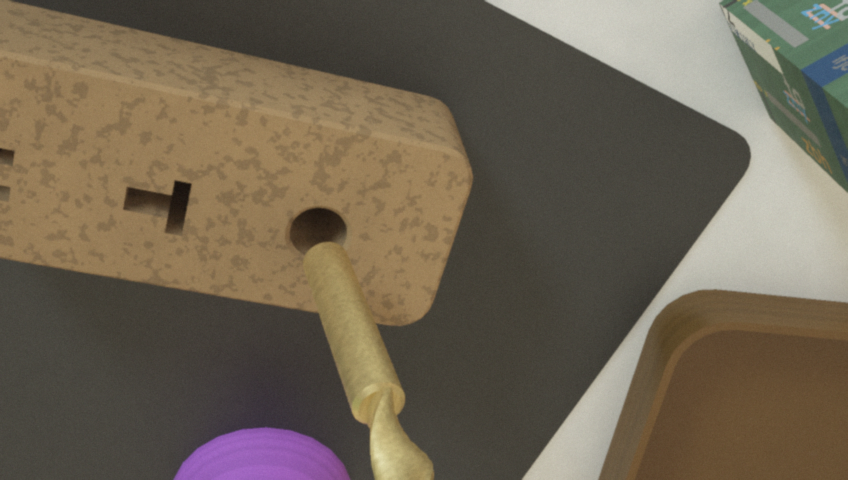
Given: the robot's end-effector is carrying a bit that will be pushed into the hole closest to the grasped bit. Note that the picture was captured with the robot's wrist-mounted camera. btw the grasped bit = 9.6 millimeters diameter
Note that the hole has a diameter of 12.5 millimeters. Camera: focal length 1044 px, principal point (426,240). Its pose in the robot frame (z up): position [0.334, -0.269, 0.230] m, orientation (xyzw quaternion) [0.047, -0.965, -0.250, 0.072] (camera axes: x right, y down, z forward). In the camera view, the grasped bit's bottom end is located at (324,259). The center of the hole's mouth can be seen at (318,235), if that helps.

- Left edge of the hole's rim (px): (289,236)
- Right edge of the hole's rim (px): (347,233)
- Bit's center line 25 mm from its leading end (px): (350,329)
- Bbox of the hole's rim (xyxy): [289, 209, 347, 260]
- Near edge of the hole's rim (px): (317,209)
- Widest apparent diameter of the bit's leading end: 36 px
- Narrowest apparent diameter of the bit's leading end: 30 px
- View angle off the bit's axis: 35 degrees
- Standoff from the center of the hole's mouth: 9.0 mm
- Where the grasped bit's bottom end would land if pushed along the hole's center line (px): (323,238)
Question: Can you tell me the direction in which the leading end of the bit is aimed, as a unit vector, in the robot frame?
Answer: [0.17, -0.04, -0.98]
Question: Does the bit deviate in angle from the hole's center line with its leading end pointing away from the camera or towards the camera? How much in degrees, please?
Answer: 4 degrees towards
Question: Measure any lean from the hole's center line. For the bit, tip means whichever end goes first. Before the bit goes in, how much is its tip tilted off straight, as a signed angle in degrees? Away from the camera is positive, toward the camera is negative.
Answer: -4°
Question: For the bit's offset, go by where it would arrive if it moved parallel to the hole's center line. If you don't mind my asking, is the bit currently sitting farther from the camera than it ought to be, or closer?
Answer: farther
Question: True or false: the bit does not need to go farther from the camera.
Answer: True
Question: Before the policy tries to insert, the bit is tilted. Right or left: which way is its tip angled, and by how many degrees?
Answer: Left, 10 degrees
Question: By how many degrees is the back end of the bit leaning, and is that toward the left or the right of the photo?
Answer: 10°, toward the right.
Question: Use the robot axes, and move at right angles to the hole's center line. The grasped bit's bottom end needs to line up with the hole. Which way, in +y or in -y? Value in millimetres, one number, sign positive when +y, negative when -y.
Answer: -0.7
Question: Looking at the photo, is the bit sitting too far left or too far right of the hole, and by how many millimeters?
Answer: Too far right, 1.0 mm
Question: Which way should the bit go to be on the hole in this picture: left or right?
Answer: left
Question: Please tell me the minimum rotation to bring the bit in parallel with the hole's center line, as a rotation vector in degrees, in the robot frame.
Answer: [2, 10, 0]
